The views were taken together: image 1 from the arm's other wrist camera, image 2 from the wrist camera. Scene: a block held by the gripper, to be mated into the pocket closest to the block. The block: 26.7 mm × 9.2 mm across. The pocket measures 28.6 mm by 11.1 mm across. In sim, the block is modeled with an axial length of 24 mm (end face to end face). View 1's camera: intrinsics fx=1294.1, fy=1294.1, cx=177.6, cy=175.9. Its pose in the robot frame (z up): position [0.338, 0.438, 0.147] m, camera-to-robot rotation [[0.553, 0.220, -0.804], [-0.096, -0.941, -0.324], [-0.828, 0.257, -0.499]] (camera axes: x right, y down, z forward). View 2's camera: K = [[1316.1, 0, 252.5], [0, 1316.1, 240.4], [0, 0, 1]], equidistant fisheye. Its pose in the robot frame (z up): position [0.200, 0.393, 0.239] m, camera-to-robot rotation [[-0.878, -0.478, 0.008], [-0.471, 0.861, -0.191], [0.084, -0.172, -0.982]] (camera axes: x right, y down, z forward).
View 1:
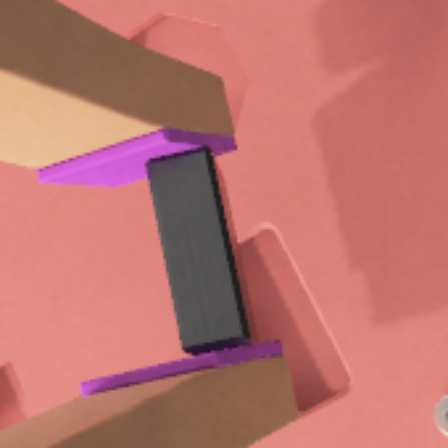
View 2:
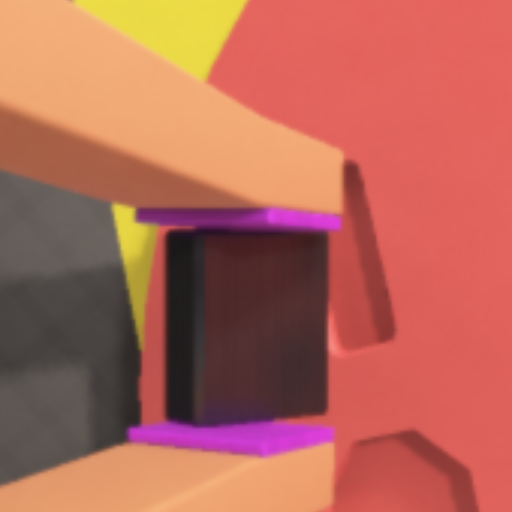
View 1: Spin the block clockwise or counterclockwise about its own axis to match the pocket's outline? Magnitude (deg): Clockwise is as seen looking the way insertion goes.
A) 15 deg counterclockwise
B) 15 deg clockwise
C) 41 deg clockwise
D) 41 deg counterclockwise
A
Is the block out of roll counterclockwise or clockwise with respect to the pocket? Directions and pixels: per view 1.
clockwise
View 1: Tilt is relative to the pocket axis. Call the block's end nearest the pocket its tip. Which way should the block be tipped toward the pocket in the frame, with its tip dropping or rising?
rising
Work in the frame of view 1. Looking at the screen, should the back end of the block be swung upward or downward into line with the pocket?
downward
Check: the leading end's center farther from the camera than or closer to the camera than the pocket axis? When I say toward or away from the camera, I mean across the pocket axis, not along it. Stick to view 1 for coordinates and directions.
farther
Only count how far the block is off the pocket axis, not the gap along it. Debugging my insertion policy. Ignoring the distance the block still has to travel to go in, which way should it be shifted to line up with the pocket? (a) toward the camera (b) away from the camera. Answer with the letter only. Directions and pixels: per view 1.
a
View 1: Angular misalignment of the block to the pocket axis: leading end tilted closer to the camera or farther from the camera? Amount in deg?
18 deg farther
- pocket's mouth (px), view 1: (280,319)
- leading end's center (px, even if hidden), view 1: (211,266)
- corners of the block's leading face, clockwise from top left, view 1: (171,191), (219,181), (253,343), (204,353)
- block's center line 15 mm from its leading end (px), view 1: (202,255)
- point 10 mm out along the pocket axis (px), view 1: (258,320)
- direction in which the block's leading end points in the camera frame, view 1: [0.11, 0.17, 0.98]
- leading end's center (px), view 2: (312,321)
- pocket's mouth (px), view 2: (344,258)
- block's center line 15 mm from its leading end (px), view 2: (230,325)
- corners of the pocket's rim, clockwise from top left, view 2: (296,181), (354,161), (394,339), (334,355)
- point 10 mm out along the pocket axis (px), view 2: (311,258)
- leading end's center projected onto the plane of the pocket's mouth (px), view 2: (362,317)
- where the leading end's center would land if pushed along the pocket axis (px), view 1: (248,268)
